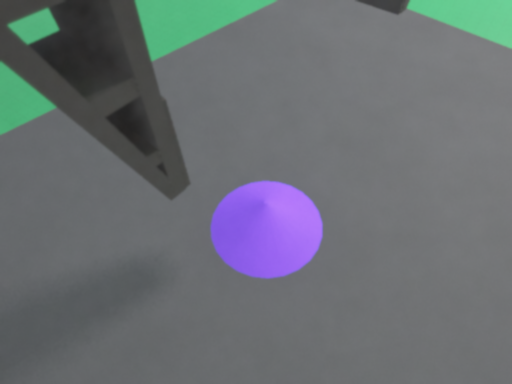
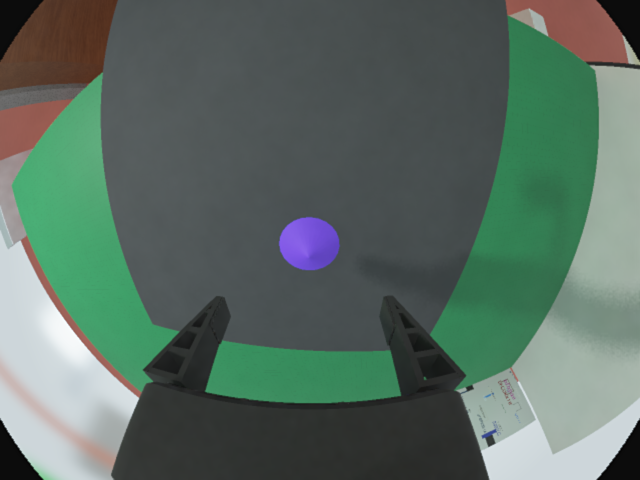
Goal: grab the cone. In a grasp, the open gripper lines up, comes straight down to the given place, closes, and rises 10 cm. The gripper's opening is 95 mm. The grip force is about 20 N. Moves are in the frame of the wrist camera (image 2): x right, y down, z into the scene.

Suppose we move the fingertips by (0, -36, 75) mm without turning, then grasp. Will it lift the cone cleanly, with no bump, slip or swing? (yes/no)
no
